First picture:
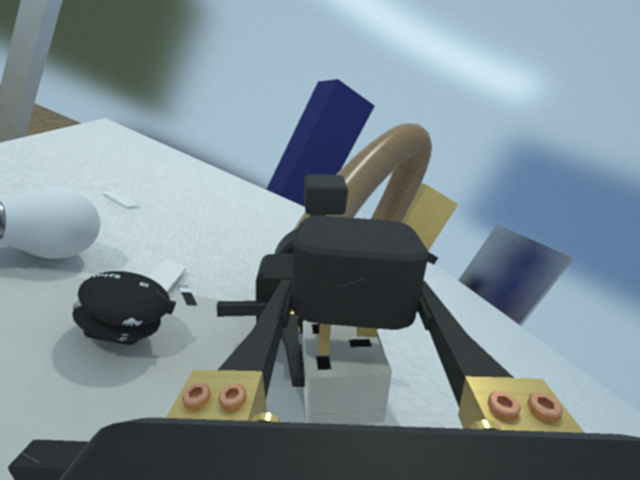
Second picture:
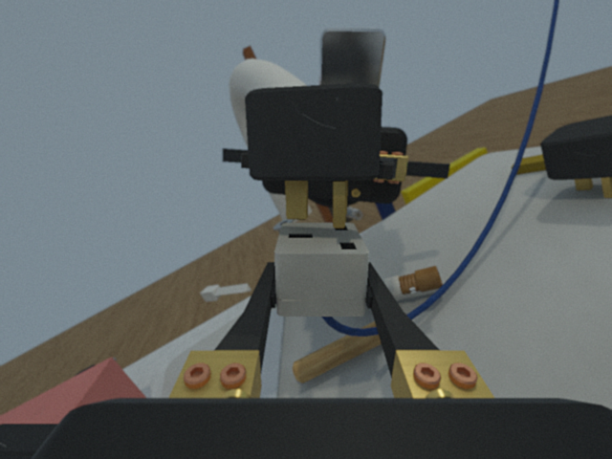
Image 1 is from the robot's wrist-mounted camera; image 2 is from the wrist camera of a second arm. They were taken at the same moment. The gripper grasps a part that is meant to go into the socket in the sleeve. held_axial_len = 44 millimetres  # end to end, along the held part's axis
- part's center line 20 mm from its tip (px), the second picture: (315, 166)
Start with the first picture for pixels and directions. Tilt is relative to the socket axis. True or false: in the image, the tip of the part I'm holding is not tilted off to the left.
False
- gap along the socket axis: 6.3 mm
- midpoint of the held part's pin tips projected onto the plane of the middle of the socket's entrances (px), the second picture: (316, 234)
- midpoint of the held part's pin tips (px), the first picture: (347, 332)
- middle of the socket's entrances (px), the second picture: (319, 235)
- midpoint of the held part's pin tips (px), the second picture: (316, 219)
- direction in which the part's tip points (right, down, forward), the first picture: [-0.06, 0.93, 0.37]
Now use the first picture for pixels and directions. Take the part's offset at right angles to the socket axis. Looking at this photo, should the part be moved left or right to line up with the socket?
It should be moved left.
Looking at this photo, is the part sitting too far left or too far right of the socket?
It's sitting too far right.
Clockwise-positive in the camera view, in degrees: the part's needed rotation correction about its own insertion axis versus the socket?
-9°
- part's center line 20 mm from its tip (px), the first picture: (352, 291)
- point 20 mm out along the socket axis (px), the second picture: (320, 184)
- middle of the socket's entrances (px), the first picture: (342, 343)
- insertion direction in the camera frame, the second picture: [0.00, 0.95, 0.30]
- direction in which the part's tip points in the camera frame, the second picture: [0.01, 0.97, 0.24]
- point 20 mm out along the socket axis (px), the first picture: (345, 301)
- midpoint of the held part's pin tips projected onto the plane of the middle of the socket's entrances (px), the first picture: (346, 345)
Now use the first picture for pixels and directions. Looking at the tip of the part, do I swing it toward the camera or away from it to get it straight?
Toward
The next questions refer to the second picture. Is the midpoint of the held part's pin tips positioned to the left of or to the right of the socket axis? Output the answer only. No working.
left
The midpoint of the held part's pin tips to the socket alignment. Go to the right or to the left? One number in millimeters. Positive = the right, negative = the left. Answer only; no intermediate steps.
1.4
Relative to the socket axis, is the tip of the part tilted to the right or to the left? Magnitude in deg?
right, 1°
